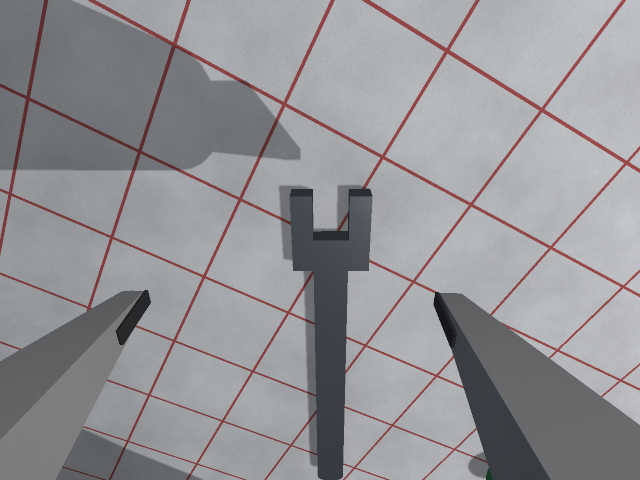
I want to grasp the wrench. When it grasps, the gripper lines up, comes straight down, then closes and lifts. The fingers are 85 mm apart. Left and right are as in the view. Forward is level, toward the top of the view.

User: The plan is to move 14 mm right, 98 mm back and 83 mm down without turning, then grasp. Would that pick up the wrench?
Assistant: Yes

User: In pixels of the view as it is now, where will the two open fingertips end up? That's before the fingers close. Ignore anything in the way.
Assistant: (258, 352) and (402, 353)

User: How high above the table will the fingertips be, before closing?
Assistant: 8 mm

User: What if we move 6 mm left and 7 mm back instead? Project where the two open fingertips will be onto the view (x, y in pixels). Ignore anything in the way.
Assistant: (134, 314) and (410, 316)

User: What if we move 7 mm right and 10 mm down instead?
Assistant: (182, 278) and (448, 280)
